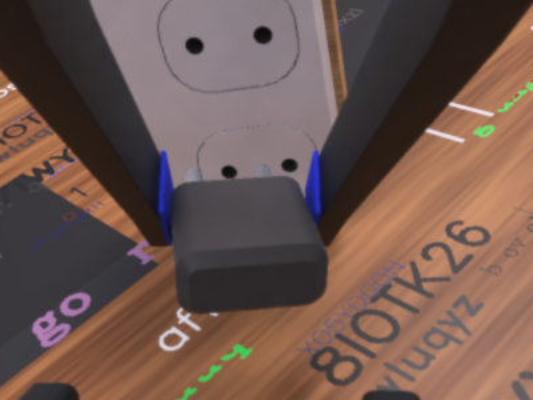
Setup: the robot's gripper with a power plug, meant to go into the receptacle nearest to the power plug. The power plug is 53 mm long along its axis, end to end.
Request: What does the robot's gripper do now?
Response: Swing the power plug's back end 12 degrees left and 11 degrees to the far side, pivoting on its tip. Turn it 12 degrees counterclockwise, as seen from its back end. Shift the power plug 8.7 mm right and 11.3 mm to the far side. Then guide it straight in.

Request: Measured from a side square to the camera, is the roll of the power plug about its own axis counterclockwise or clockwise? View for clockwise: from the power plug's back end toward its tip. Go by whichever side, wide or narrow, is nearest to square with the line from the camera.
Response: Clockwise

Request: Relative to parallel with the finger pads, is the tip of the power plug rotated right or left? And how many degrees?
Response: Left, 7 degrees

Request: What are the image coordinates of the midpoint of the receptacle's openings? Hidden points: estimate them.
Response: (259, 168)

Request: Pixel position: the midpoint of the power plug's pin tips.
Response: (227, 172)

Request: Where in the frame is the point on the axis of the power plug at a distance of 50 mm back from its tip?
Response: (252, 278)

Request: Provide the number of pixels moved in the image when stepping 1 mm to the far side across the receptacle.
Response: 2.6

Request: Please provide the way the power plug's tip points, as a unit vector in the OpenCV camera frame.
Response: [-0.12, -0.53, 0.84]

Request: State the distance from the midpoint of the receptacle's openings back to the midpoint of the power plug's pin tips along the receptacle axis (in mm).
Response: 19.5 mm

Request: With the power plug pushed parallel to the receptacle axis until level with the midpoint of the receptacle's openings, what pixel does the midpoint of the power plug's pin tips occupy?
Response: (236, 133)
